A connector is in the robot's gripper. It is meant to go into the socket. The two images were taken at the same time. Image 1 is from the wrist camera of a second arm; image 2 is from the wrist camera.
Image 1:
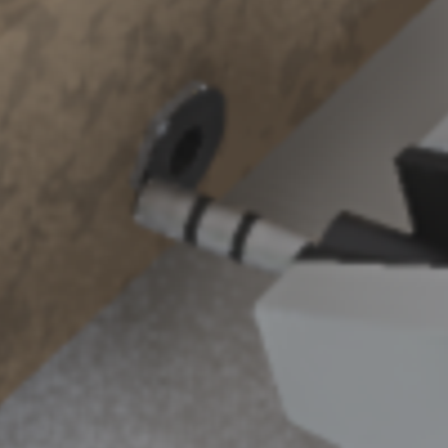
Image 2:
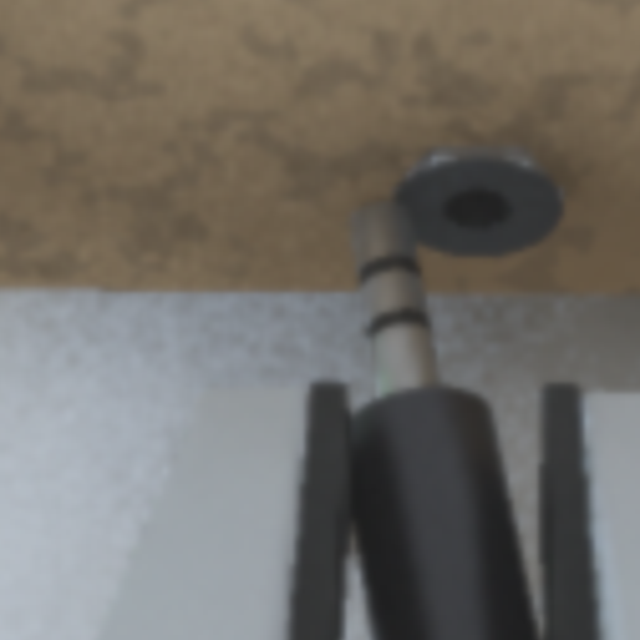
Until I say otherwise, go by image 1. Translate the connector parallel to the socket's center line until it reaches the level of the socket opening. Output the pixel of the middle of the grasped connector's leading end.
(136, 195)
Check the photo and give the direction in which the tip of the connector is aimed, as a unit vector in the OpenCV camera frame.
[-0.88, -0.37, 0.31]
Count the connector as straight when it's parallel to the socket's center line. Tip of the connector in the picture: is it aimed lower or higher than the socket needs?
lower
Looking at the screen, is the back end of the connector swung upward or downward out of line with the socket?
upward
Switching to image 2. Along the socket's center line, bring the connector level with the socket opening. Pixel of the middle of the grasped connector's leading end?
(377, 207)
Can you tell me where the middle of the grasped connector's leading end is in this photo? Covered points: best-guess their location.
(377, 212)
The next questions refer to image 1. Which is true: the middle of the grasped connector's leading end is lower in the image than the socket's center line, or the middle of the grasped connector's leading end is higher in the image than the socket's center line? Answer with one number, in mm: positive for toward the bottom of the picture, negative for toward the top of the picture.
4.3
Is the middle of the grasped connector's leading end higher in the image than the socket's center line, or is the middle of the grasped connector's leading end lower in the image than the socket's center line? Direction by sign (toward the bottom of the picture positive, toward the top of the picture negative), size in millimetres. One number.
4.3
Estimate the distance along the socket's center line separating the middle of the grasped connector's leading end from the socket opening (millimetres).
0.4
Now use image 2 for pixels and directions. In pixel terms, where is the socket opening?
(478, 208)
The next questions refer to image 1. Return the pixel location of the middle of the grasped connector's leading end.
(140, 198)
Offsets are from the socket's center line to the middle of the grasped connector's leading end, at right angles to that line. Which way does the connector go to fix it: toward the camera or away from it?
Away from the camera, 3.6 mm.
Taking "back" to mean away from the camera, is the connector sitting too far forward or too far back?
too far forward
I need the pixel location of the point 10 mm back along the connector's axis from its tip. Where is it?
(271, 247)
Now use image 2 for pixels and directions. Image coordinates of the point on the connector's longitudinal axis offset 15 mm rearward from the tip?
(420, 445)
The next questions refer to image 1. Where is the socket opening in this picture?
(185, 150)
